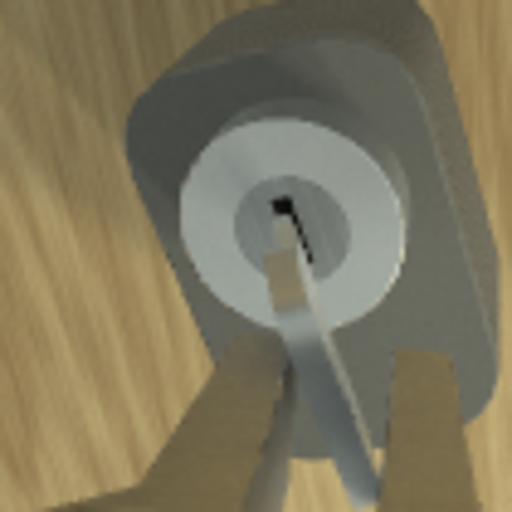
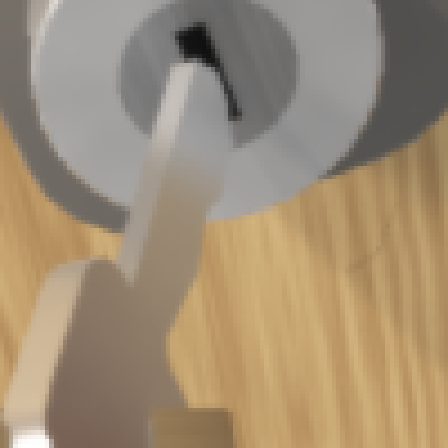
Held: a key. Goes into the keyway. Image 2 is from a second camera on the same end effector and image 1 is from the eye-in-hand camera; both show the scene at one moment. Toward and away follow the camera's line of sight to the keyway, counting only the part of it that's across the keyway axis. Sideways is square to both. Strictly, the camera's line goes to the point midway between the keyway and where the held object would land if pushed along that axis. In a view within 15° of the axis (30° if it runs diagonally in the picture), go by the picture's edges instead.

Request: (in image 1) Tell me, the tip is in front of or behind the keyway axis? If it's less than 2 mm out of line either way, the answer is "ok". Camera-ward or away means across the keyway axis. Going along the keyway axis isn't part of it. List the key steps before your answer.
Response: Image 1: tip at (290, 237), keyway at (292, 232)
Image 2: tip at (209, 87), keyway at (208, 75)
Let g be the gap along the axis, d the offset away from image 1's camera, and s the offset to the right in image 1
s ≈ 0.0 mm
In image 1 it looks 0.7 mm out along the axis: 0.39 g + 0.92 d = 0.7
In image 2 it looks 0.9 mm out along the axis: 0.5 g - 0.75 d - 0.44 s = 0.9
Solving: g = 1.8 mm, d = 0.0 mm
So: ok
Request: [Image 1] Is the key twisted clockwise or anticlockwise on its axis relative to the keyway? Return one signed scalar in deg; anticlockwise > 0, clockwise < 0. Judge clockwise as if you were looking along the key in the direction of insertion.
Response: 1
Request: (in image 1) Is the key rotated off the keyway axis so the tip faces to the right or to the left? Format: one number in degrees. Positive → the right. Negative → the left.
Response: -11
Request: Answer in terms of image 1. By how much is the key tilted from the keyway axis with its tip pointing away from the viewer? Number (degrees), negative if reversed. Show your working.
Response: Tip at (290, 237)
50 mm back along its center line: (332, 404)
If it were straight, that would be at (198, 438)
The difference has a component of 75.0 px toward the viewer
At about 9.35 px/mm, that's 75.0 / 9.35 = 8.0 mm
Its rear end leans asin(8.0 / 50) = 9° that way, so its tip points away from the viewer
So: 9
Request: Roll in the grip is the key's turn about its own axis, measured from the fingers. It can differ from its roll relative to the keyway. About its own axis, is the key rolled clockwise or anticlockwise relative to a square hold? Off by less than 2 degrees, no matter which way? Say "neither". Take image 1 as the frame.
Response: anticlockwise
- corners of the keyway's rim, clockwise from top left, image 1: (269, 200), (289, 195), (314, 263), (295, 268)
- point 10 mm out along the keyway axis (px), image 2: (218, 139)
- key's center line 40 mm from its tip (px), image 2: (121, 417)
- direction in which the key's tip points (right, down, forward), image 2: [0.19, -0.73, 0.66]
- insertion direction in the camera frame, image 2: [-0.04, -0.68, 0.73]
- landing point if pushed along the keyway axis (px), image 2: (207, 76)
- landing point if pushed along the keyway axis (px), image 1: (292, 232)
